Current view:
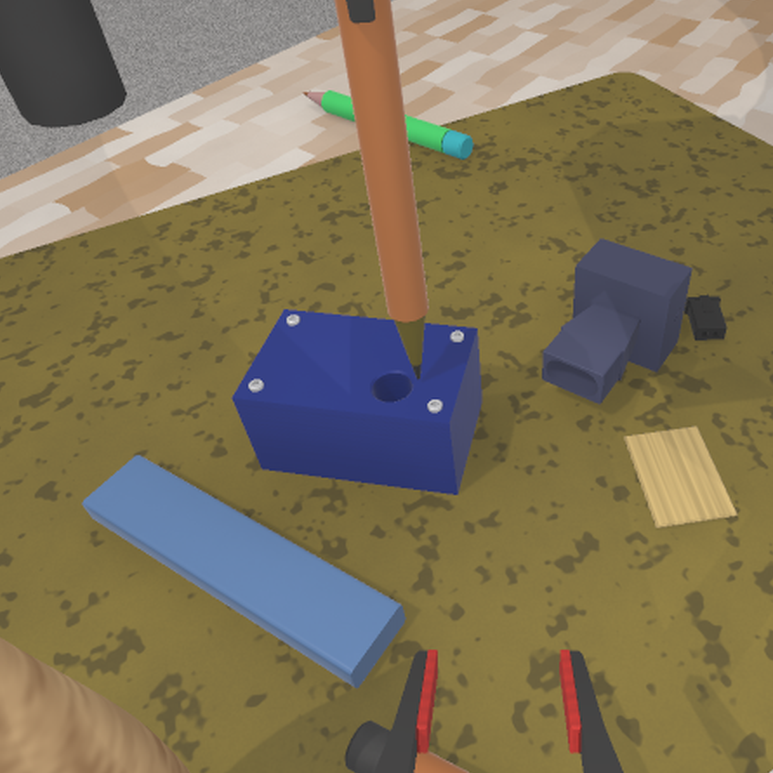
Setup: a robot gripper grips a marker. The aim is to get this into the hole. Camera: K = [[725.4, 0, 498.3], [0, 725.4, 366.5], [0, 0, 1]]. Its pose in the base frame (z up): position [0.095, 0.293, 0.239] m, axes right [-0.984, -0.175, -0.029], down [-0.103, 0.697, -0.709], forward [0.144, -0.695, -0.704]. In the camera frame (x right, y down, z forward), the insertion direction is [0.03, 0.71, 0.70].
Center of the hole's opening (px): (392, 385)
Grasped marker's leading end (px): (418, 378)
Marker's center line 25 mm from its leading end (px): (408, 311)
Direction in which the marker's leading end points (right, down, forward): [0.03, 0.74, 0.67]
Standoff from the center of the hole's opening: 2.1 mm
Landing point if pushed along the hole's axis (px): (419, 382)
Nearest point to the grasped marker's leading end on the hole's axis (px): (391, 380)

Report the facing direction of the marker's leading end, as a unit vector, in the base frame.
[-0.01, 0.05, -1.00]

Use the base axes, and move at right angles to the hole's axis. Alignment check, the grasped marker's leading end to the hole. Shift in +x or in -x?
+x

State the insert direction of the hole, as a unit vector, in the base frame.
[0.00, 0.00, -1.00]

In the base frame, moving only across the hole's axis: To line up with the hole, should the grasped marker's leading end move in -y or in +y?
+y

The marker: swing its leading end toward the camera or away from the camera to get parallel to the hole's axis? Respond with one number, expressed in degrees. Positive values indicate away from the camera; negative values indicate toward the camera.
2.8

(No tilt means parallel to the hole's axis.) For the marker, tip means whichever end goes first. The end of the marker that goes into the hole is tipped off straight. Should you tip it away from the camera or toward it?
away
